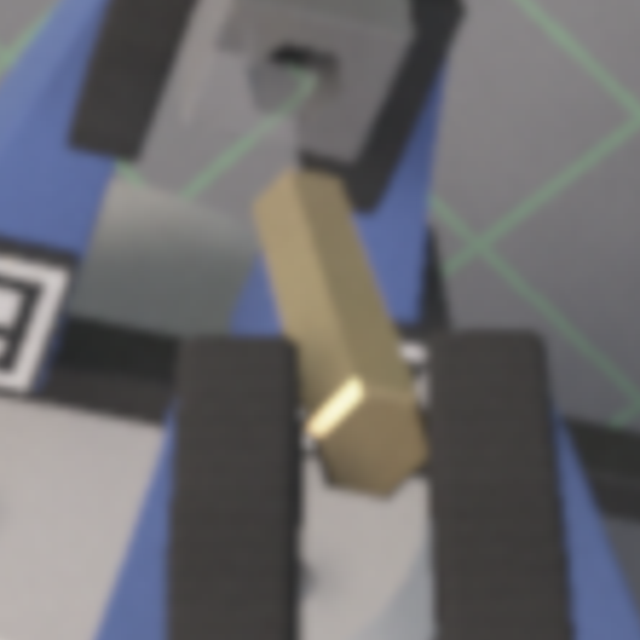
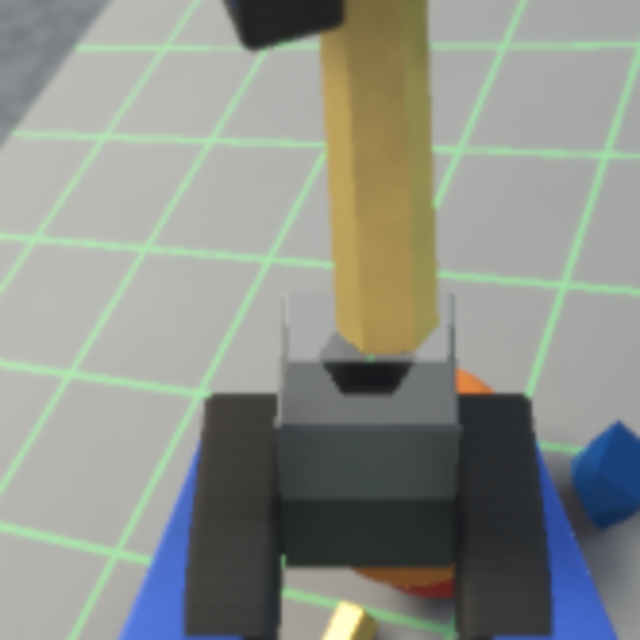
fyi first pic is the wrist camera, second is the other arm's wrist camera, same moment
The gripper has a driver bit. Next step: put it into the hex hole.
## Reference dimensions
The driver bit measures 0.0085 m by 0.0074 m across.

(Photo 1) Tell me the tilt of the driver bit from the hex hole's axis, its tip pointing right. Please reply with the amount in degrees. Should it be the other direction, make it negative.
-6
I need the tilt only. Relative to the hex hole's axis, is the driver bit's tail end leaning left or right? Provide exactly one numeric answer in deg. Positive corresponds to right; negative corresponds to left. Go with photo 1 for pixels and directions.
6
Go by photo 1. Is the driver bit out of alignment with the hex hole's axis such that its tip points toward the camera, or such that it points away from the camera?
Away
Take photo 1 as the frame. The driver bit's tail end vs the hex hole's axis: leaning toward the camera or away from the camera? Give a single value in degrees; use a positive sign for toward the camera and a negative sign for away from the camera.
22
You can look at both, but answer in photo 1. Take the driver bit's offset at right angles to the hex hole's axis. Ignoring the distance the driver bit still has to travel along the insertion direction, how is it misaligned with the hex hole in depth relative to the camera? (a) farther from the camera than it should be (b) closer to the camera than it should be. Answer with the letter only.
a
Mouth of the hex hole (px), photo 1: [296, 82]
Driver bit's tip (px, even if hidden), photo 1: [301, 213]
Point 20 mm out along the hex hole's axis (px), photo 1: [306, 253]
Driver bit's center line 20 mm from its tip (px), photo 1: [333, 317]
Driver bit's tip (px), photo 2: [388, 333]
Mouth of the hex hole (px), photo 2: [368, 356]
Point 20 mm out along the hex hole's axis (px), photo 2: [368, 208]
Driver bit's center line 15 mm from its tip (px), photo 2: [380, 167]
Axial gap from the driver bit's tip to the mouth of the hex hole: 10.2 mm
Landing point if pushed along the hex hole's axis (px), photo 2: [386, 404]
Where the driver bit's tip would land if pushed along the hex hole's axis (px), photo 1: [296, 129]
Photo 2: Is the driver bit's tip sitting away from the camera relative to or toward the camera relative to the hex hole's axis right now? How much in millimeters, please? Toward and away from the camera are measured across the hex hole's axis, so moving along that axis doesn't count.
5.0 mm toward
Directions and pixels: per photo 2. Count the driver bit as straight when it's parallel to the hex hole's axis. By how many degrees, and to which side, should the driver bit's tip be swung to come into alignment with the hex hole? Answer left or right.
3 degrees, left
